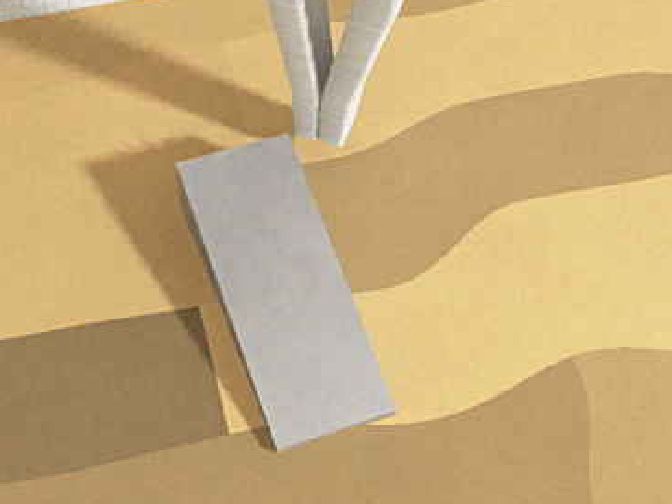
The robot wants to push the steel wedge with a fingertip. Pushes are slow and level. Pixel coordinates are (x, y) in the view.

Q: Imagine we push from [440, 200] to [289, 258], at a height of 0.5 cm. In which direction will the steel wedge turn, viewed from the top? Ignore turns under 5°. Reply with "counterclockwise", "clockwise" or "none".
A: none
